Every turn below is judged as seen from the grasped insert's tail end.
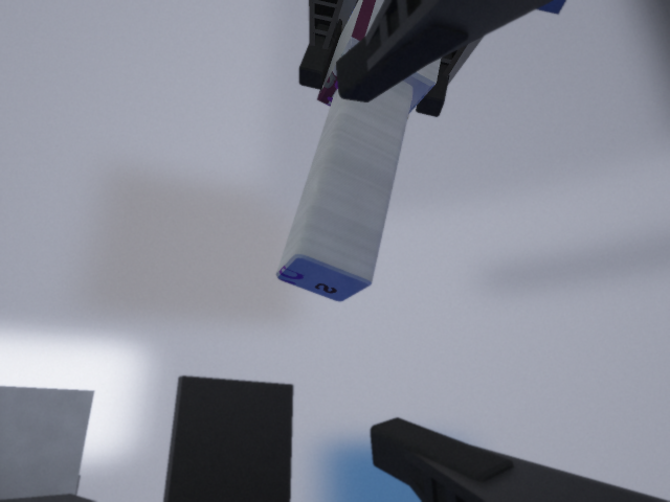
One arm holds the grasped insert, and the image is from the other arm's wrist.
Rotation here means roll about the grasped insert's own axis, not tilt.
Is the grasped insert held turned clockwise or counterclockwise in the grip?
Counterclockwise
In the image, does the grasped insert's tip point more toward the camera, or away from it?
Toward
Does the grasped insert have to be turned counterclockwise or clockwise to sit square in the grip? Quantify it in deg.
Clockwise, 19°
